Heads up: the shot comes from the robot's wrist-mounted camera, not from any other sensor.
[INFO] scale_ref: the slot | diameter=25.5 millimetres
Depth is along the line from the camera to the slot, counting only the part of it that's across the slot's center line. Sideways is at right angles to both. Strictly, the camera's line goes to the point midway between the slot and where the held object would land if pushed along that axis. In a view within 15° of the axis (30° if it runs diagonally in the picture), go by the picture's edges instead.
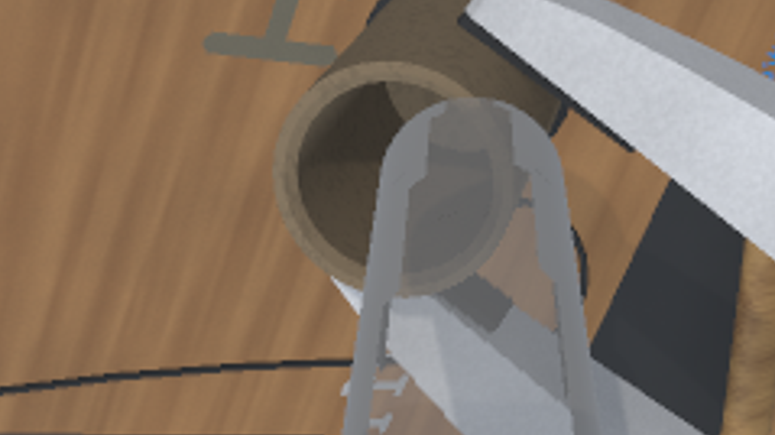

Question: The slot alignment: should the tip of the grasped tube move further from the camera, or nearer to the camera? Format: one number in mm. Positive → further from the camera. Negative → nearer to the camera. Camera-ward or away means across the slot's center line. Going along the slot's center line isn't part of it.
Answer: 6.7

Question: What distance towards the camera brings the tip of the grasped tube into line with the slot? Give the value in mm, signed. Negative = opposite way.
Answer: -6.7

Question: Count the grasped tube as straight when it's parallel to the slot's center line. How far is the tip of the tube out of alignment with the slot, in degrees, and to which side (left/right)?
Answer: 8 degrees, left

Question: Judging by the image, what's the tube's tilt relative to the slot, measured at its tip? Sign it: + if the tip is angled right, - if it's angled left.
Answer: -8°

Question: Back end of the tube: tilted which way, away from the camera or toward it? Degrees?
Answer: Toward the camera, 5°
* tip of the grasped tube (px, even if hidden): (471, 184)
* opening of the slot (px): (392, 182)
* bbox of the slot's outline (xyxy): [295, 84, 491, 277]
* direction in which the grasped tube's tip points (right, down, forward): [0.03, -0.41, 0.91]
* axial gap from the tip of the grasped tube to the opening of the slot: 4.0 mm
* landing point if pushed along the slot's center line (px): (476, 174)
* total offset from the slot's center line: 10.9 mm
